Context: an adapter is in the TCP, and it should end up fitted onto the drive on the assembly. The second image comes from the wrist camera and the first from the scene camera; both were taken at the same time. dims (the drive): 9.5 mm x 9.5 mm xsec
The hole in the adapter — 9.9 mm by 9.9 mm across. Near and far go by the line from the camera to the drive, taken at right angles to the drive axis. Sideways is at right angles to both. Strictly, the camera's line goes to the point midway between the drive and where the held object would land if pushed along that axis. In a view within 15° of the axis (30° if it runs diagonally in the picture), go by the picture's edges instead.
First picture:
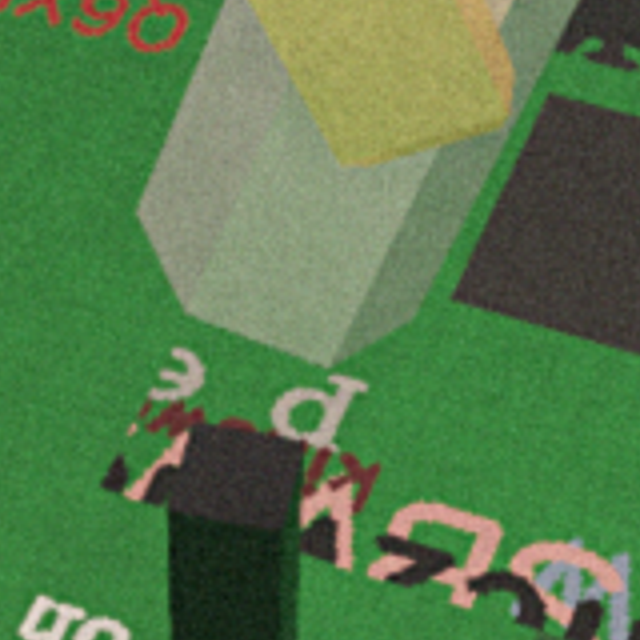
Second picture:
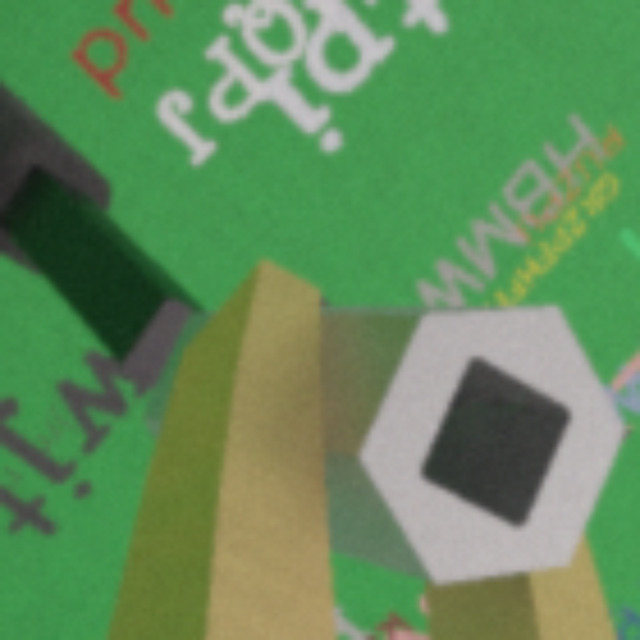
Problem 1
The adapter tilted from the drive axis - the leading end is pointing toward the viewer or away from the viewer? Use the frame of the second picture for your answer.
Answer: away

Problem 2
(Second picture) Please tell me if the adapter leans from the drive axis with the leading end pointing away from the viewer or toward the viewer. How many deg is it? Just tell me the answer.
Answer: away, 17 degrees

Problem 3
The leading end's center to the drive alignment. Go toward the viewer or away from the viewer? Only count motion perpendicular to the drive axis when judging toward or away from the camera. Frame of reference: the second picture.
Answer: away

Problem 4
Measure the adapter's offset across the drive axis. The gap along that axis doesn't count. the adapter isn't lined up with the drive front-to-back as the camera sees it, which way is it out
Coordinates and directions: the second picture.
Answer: forward, toward the camera
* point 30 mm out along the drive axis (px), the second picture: (291, 472)
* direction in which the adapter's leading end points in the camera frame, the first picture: [-0.30, 0.72, 0.63]
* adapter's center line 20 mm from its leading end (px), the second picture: (332, 419)
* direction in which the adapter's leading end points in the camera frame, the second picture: [-0.45, -0.03, 0.89]
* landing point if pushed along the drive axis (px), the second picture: (168, 324)
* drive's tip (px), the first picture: (236, 475)
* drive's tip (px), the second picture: (177, 351)
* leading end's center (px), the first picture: (273, 268)
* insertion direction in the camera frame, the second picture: [-0.47, -0.39, 0.79]
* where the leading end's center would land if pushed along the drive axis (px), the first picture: (269, 452)
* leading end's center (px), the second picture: (248, 407)
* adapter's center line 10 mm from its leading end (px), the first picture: (321, 165)

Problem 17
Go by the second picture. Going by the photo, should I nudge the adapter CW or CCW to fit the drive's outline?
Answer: Nudge it 2° CW.
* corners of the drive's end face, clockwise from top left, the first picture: (192, 420), (306, 440), (281, 531), (164, 509)
